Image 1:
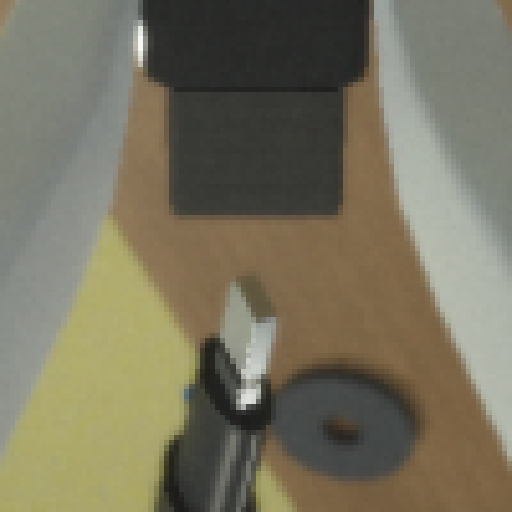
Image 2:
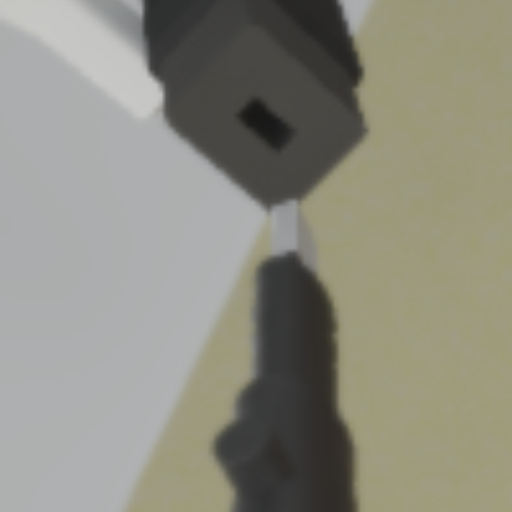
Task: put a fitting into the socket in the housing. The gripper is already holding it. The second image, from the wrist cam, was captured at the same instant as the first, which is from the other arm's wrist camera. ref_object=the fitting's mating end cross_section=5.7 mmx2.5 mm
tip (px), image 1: (255, 296)
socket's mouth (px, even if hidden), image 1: (256, 143)
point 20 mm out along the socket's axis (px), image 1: (256, 300)
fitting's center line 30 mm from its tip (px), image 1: (211, 483)
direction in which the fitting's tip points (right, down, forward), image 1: [0.15, -0.80, -0.58]
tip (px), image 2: (295, 225)
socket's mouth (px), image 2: (267, 125)
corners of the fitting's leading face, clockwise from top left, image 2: (271, 205), (296, 197), (318, 245), (293, 253)
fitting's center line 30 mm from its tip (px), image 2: (295, 433)
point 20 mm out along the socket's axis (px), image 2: (285, 213)
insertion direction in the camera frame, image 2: [-0.10, -0.65, 0.76]
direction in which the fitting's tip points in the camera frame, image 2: [-0.01, -0.74, 0.68]
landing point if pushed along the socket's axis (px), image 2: (275, 133)
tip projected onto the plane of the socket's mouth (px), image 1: (255, 134)

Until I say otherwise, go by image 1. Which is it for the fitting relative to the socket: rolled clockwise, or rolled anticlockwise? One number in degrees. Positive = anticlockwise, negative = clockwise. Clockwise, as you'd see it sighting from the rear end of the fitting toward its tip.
-23.8

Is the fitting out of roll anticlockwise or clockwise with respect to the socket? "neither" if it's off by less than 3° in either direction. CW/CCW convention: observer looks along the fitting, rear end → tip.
clockwise

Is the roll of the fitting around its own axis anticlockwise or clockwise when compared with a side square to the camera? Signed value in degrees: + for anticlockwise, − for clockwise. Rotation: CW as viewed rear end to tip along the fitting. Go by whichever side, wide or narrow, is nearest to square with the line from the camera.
-34.2

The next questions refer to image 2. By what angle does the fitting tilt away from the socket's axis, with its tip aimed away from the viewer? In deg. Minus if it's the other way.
-5.9
